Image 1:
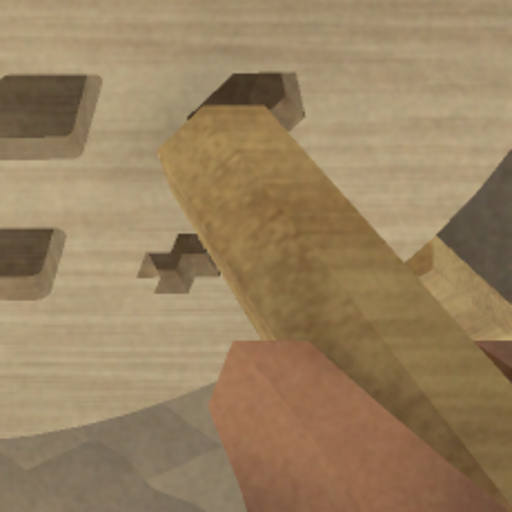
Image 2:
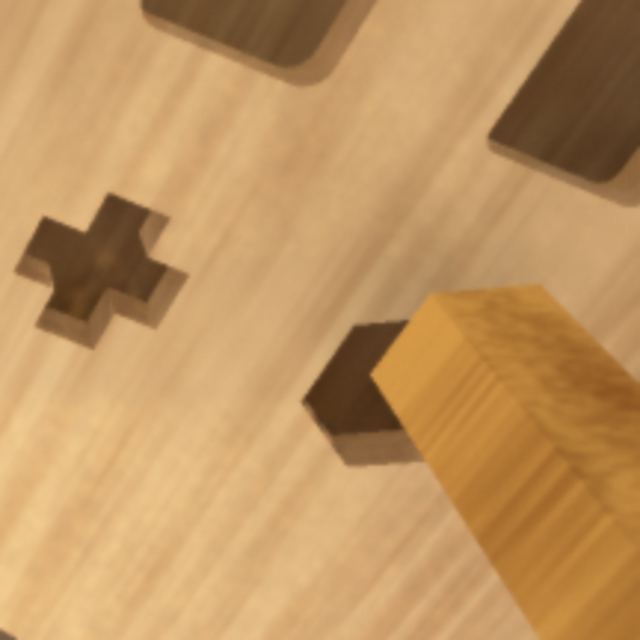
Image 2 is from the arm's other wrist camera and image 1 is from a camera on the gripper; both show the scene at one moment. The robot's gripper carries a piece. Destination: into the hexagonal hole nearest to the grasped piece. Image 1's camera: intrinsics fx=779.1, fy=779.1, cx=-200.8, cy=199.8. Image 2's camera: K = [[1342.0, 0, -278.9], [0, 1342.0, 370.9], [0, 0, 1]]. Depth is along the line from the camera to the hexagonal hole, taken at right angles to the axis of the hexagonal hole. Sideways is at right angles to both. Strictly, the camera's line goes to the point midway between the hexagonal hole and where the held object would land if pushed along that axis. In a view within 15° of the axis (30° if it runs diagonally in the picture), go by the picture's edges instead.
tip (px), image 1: (215, 150)
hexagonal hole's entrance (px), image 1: (245, 117)
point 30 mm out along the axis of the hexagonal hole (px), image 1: (401, 315)
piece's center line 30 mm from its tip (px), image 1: (375, 368)
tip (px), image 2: (475, 366)
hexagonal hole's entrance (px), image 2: (401, 394)
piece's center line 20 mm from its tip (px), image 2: (618, 547)
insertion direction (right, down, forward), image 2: [0.13, -0.47, 0.87]
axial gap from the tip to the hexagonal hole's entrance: 6 mm
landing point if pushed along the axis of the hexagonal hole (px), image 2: (445, 326)
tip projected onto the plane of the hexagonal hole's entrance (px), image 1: (195, 120)
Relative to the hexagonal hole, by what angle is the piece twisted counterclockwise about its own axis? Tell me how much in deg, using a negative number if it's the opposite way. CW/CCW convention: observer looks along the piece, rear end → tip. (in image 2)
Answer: -1
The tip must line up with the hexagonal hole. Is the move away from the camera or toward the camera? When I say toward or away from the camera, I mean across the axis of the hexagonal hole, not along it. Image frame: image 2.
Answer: away
